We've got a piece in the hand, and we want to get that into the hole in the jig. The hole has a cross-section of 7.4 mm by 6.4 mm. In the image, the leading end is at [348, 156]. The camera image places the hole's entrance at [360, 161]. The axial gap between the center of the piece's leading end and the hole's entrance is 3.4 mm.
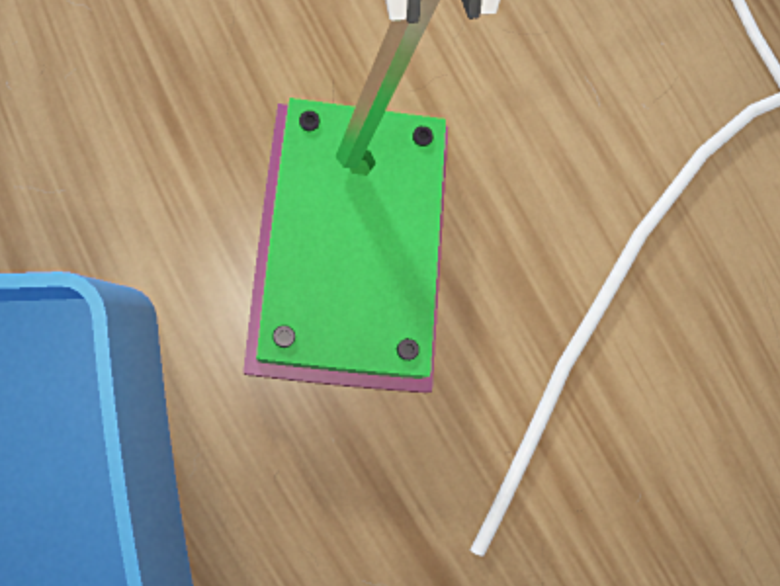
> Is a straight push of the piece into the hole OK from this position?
Not yet. Swing the piece's tail end 3° to the left and 5° toward the viewer, pivoting on its leading end. Twist it 12° clockwise, as seen from its tail end. Move the piece 3 mm to the right and 1 mm away from the viewer. Then push it straight in.
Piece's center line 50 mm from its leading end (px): [398, 46]
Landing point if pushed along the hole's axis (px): [347, 161]
